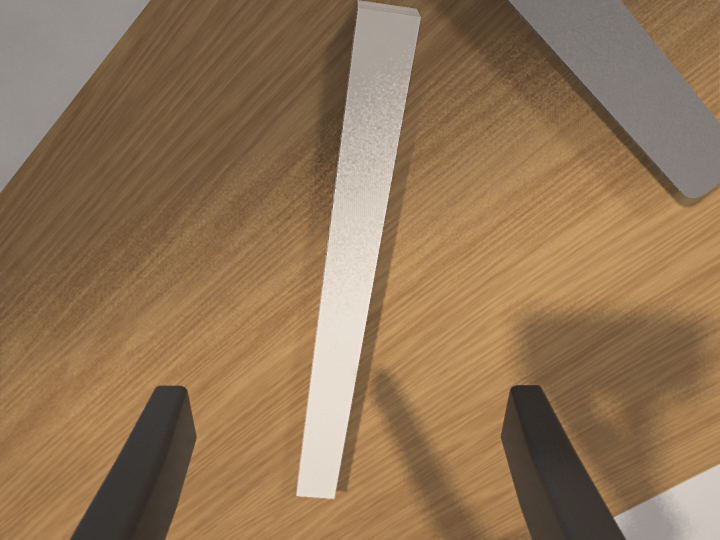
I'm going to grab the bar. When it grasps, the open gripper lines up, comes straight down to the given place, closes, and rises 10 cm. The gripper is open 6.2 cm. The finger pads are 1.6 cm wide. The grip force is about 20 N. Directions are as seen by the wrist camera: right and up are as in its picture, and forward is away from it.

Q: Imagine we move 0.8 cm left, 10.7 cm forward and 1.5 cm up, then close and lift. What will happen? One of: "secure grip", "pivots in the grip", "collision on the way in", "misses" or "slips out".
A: secure grip
